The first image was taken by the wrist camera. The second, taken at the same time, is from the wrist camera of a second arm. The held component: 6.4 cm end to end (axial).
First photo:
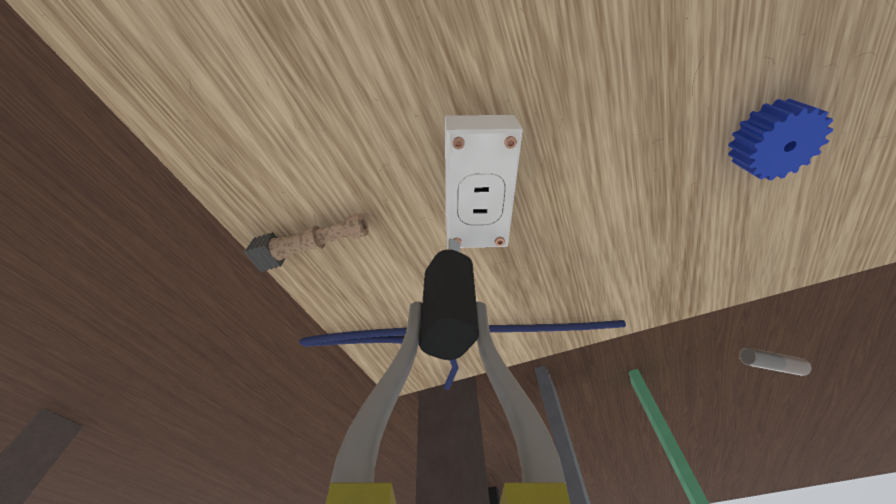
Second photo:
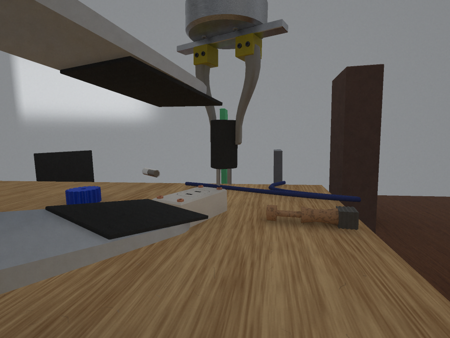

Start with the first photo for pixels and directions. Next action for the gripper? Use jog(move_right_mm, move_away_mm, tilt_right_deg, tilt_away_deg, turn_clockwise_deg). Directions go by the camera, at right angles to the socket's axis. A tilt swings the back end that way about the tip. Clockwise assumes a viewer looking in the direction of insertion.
jog(20.8, -24.6, 2, 1, -29)
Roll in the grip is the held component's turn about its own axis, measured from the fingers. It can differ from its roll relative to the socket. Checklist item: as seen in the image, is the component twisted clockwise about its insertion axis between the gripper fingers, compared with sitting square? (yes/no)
Yes
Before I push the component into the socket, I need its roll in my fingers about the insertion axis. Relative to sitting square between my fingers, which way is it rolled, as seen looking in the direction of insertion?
Clockwise
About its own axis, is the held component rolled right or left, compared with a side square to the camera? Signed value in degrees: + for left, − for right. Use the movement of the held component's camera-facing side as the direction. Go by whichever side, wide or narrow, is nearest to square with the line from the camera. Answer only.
-29.0
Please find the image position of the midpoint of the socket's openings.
(480,200)
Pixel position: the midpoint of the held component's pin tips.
(448,248)
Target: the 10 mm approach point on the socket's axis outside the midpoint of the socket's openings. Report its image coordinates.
(483,210)
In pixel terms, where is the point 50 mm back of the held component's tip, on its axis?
(448,315)
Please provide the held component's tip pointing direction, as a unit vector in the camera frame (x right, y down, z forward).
[0.00, -0.60, 0.80]
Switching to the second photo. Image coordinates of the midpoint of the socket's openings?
(193,192)
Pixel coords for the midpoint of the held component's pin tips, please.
(223,184)
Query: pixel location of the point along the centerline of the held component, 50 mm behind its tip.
(224,134)
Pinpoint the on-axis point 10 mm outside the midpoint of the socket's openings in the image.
(193,182)
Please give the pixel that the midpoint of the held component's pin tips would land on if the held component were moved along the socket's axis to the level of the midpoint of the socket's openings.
(223,189)
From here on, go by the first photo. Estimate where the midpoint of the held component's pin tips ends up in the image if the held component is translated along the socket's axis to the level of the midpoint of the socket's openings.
(448,243)
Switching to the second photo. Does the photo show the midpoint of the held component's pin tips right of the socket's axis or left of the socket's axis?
Right
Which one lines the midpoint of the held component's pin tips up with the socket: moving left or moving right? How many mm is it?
Left, 30.1 mm
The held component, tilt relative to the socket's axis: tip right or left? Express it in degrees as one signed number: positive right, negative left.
-1.4
